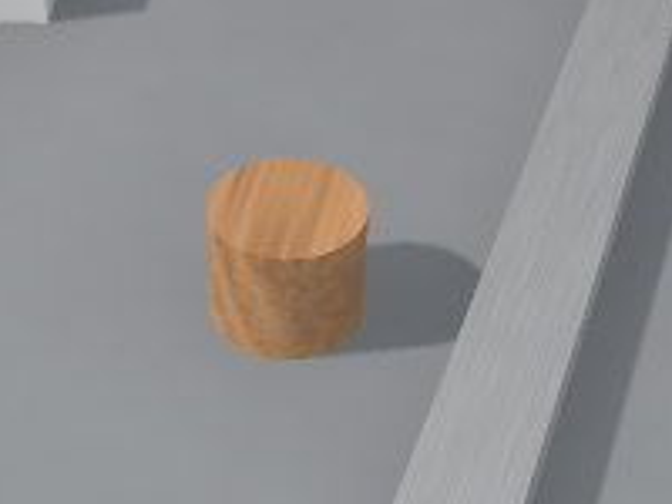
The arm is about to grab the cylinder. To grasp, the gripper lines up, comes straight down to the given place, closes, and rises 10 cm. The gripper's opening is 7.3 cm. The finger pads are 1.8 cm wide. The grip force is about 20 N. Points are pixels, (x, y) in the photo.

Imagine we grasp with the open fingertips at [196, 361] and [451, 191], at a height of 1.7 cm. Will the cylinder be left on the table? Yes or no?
No
